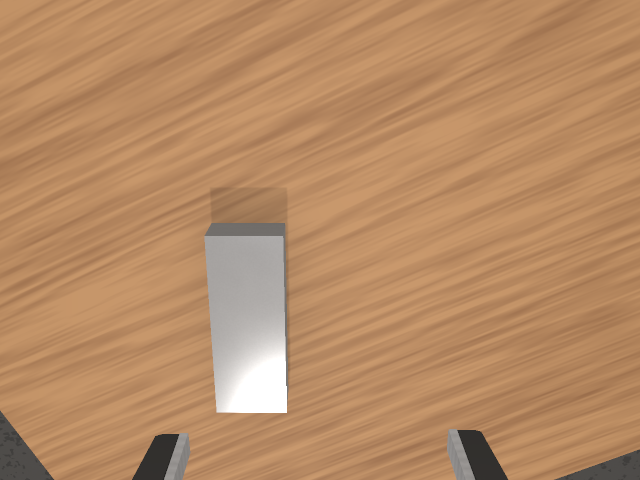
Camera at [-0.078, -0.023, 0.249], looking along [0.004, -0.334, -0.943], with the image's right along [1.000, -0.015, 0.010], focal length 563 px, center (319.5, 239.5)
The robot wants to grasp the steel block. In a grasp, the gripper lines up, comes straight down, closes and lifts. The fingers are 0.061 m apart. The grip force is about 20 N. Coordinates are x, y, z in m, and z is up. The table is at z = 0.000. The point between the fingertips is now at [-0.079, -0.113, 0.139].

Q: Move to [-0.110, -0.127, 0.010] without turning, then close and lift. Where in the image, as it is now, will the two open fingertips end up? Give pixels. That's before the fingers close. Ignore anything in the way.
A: [182, 281] and [314, 280]

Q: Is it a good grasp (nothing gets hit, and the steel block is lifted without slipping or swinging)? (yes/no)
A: yes

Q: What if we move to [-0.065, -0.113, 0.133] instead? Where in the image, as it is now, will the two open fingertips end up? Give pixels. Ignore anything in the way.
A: [249, 426] and [496, 423]

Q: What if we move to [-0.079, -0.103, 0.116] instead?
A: [203, 355] and [430, 352]

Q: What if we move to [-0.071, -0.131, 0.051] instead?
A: [260, 328] and [414, 327]

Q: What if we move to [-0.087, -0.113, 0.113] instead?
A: [179, 379] and [396, 377]

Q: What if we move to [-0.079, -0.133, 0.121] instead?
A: [209, 460] and [428, 457]

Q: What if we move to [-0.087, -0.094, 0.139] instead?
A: [145, 372] and [416, 369]
